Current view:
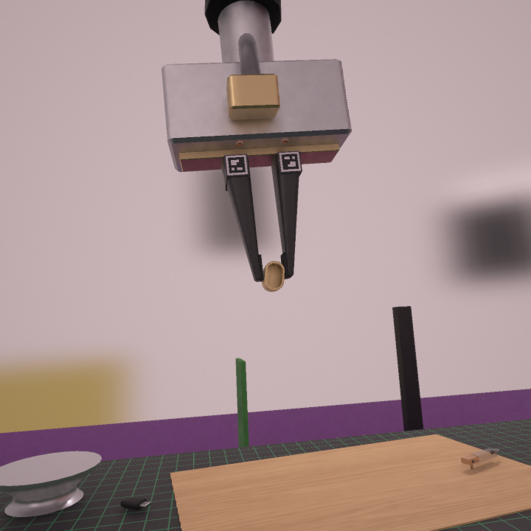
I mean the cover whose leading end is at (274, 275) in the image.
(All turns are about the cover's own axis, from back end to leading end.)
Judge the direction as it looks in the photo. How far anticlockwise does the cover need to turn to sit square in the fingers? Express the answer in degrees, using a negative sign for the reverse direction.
11

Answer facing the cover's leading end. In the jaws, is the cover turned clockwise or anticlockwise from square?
clockwise

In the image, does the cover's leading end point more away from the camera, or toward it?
toward
